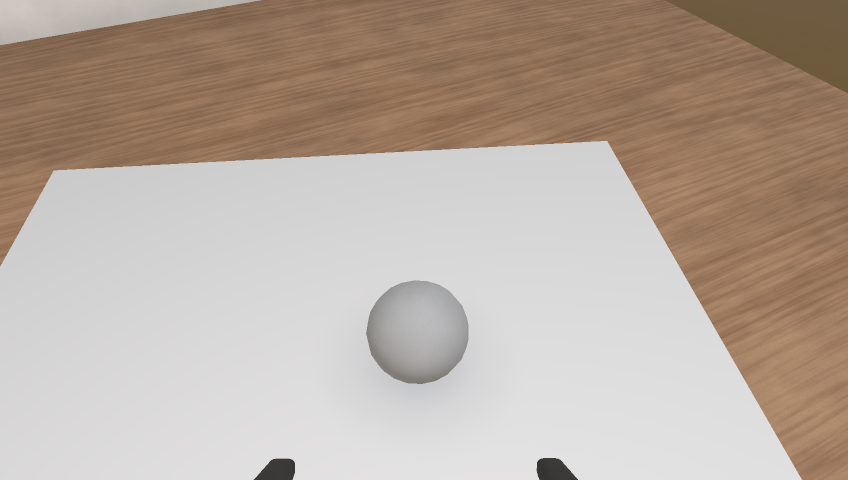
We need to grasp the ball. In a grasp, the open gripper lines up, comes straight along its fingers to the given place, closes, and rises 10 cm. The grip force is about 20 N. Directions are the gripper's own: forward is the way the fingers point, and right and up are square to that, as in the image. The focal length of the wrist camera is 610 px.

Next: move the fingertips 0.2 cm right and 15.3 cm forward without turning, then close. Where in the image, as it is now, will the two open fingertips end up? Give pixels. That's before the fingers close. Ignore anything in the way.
(357, 340) and (481, 340)

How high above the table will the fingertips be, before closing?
4.0 cm

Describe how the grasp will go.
It slips out as the fingers close.
